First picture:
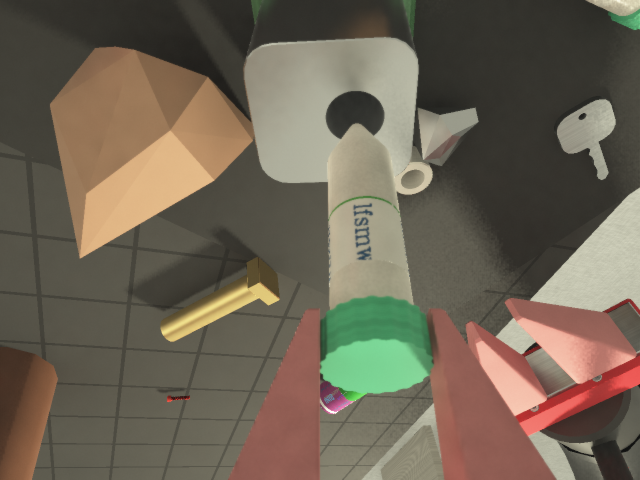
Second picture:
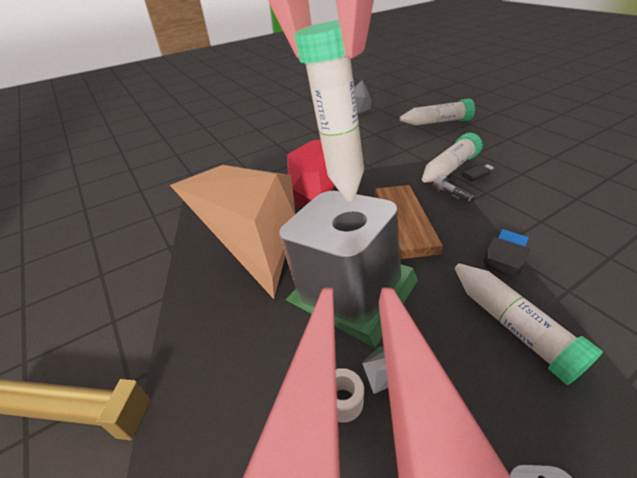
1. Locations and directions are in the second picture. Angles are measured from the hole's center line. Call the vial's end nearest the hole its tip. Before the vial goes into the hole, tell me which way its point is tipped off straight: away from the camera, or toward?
Away
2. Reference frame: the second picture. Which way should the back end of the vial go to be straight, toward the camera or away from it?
Away from the camera, by 3°.
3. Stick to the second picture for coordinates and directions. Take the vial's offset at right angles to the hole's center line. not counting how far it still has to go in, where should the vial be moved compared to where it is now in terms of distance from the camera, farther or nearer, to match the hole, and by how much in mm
nearer, 3 mm
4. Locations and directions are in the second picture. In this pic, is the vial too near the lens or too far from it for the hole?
Too far
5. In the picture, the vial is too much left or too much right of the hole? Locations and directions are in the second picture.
Too much right
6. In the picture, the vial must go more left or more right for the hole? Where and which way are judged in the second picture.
More left
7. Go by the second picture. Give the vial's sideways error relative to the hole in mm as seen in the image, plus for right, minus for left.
+2 mm
